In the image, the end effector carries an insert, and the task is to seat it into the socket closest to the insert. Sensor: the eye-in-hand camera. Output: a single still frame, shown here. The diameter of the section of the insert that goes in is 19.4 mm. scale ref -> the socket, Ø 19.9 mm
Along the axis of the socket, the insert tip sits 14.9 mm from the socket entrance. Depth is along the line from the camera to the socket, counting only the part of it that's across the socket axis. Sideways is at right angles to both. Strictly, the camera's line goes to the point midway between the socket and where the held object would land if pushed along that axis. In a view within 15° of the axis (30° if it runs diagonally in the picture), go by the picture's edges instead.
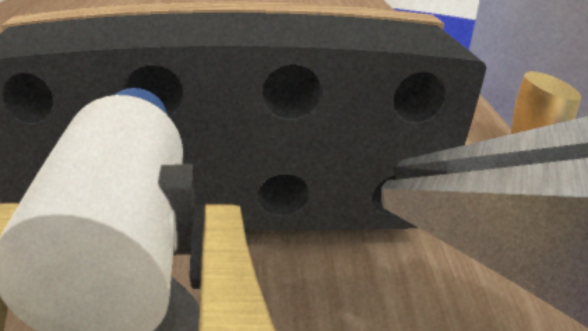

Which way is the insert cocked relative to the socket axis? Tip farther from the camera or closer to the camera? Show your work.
If it were straight, the insert would be seen about 30° from end-on
It's seen about 24° from end-on
Its tail end leans 30 - 24 = 6° closer to the camera, so its tip points farther from the camera
Final answer: Farther
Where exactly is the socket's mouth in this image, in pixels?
[153, 93]
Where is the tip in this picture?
[137, 114]
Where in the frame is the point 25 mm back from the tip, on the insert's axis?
[123, 151]
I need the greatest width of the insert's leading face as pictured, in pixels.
51
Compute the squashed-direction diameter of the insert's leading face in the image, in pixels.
47
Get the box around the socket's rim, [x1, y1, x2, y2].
[124, 65, 182, 119]
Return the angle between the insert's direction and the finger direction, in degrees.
20
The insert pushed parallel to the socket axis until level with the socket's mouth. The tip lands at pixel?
[144, 93]
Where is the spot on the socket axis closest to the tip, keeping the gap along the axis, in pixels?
[146, 114]
